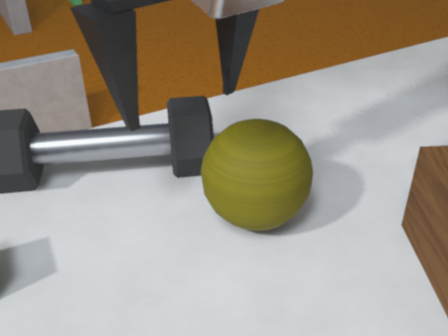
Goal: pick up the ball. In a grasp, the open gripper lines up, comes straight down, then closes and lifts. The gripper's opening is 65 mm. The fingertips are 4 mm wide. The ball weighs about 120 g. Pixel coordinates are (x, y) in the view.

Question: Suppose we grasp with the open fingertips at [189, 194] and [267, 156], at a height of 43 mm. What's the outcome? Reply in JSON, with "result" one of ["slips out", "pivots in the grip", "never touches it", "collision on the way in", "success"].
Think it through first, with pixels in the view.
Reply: Way in: a finger hits the ball at [271, 121].
Answer: {"result": "collision on the way in"}
